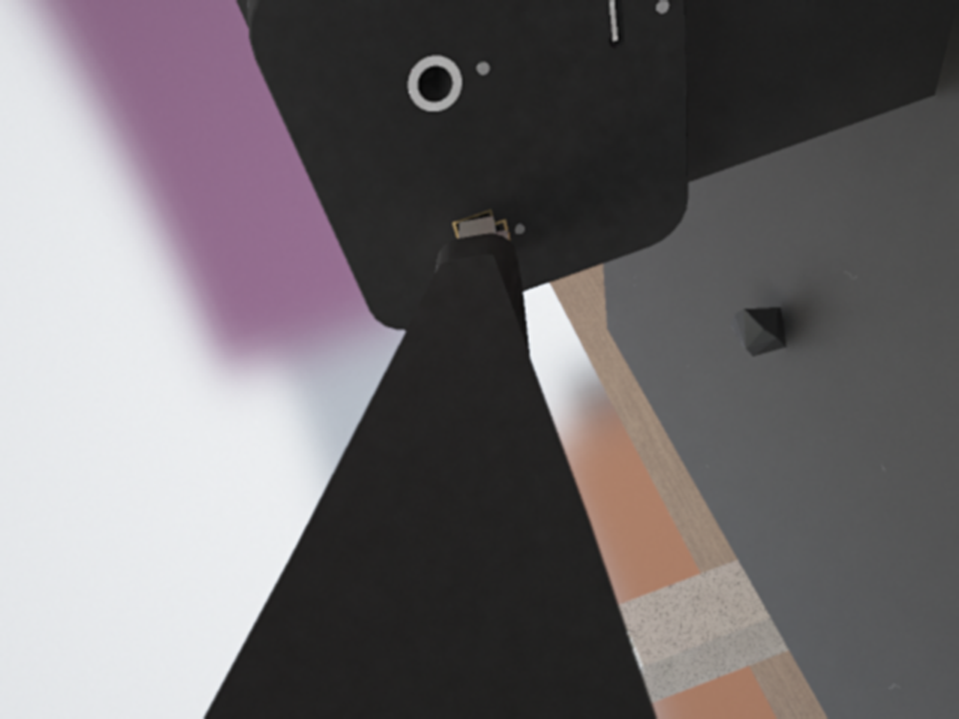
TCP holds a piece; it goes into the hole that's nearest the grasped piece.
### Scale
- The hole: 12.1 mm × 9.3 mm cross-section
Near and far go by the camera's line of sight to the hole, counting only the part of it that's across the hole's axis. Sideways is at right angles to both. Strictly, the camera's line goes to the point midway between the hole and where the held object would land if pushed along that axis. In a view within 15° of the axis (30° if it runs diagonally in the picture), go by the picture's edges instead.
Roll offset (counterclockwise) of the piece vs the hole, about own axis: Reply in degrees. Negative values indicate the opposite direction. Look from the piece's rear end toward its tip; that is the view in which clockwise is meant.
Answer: -4
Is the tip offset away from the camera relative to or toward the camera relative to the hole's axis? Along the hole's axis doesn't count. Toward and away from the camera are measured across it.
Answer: toward
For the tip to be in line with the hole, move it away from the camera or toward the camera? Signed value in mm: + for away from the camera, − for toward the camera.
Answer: 1.1
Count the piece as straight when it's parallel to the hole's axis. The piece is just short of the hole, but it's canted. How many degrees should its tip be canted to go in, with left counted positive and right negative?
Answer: +11°
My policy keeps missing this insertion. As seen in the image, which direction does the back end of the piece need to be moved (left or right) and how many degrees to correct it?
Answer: Right, 11 degrees
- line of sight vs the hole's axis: 35 degrees
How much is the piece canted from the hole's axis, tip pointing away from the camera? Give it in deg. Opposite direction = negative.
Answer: 13
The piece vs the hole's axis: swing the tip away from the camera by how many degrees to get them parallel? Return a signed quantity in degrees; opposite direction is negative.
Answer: -13
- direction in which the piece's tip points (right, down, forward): [0.00, -0.55, 0.83]
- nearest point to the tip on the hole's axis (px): (483, 250)
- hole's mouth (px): (479, 242)
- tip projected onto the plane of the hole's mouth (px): (477, 238)
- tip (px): (481, 246)
